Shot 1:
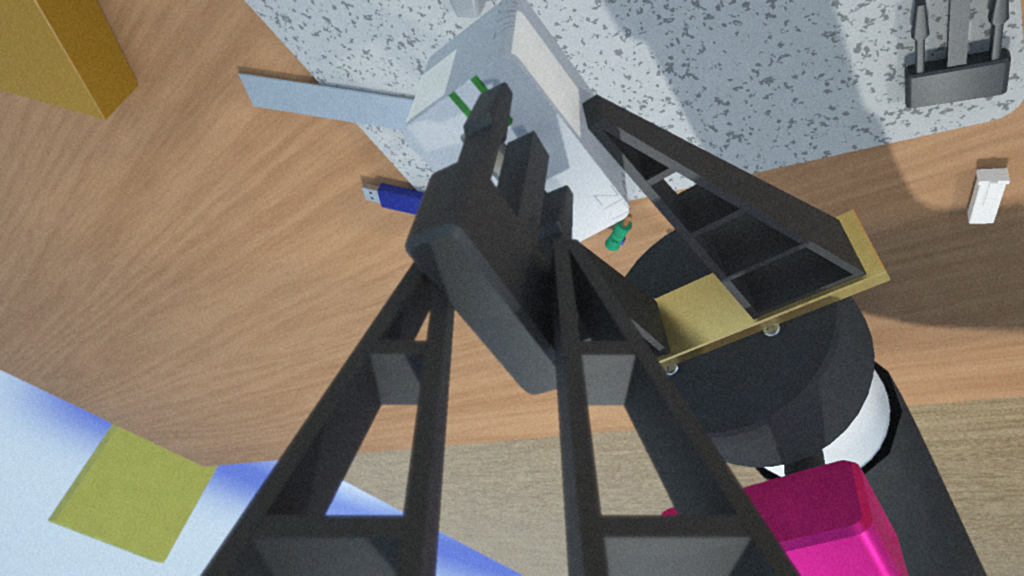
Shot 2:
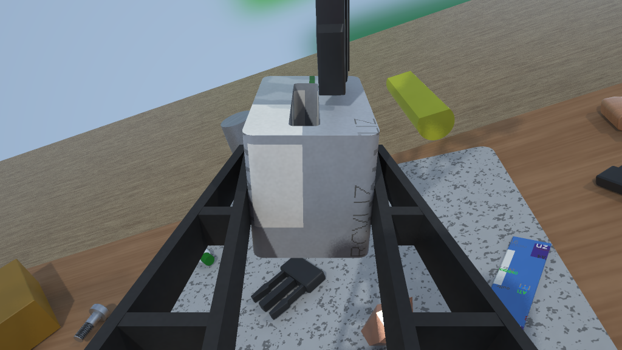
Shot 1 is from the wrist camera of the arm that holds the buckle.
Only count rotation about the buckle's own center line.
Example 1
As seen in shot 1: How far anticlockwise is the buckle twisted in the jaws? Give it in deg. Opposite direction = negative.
31

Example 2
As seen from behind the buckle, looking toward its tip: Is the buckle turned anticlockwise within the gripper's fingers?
yes

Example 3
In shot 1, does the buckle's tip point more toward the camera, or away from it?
away

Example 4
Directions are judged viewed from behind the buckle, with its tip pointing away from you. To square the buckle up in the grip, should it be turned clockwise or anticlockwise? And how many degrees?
clockwise, 31 deg
